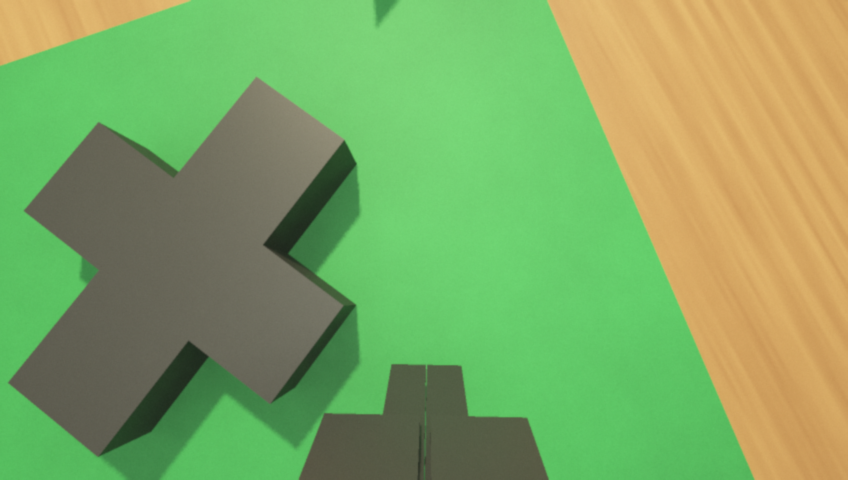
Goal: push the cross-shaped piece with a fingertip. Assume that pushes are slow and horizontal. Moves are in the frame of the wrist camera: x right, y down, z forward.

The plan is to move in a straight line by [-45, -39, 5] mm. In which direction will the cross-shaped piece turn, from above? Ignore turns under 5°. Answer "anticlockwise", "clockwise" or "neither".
anticlockwise

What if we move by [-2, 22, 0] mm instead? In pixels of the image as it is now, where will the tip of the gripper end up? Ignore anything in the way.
[417, 475]
